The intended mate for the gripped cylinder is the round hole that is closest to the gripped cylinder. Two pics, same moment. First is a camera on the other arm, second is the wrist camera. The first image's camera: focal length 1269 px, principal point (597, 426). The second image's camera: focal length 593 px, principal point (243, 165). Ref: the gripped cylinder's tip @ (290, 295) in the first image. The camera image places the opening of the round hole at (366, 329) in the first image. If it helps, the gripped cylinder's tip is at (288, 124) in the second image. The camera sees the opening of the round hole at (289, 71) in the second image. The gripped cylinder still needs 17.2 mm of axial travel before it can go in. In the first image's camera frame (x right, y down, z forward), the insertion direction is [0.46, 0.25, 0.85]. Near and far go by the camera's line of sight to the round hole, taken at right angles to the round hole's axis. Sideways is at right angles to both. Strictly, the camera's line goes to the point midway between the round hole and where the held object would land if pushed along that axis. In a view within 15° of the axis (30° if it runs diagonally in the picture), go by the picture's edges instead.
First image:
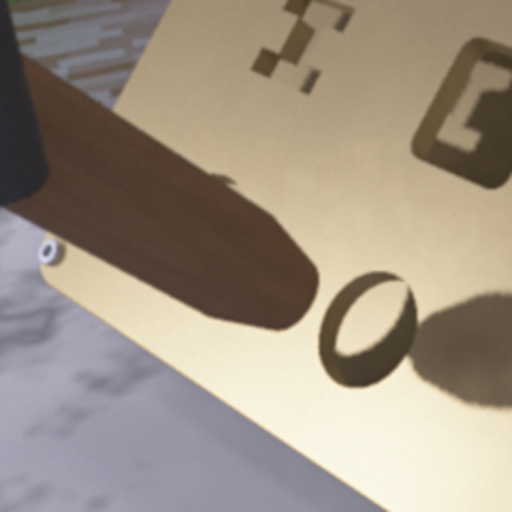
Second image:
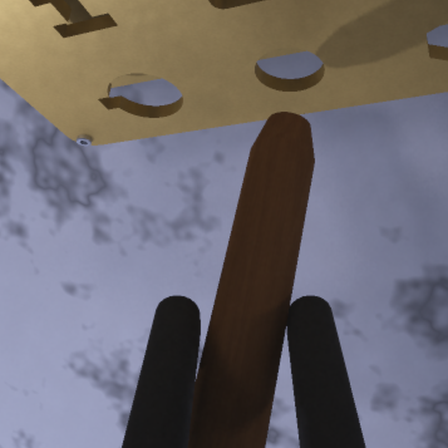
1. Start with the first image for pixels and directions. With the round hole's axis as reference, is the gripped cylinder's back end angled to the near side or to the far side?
Far side

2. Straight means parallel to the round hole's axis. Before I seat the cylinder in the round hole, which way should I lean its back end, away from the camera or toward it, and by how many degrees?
Toward the camera, by 8 degrees.
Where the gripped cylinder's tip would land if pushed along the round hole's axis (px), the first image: (365, 333)
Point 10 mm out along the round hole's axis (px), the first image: (324, 308)
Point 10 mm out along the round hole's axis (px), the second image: (288, 101)
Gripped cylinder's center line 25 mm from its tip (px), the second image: (271, 210)

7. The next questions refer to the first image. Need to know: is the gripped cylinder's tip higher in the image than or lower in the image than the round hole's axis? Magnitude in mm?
0.6 mm lower

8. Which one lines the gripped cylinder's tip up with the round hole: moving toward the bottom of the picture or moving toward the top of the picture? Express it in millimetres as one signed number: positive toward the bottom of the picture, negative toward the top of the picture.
-0.6
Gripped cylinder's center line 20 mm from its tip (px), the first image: (177, 229)
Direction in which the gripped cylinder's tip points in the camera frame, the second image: [0.21, -0.86, 0.47]
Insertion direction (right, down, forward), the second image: [0.06, -0.87, 0.48]
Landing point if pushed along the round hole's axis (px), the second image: (290, 72)

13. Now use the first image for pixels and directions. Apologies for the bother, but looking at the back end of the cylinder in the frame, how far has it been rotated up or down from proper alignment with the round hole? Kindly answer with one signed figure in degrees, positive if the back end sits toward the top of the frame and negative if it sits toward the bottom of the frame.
+3°

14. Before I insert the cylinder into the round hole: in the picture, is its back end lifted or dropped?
Lifted
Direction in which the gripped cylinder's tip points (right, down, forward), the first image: [0.54, 0.35, 0.77]
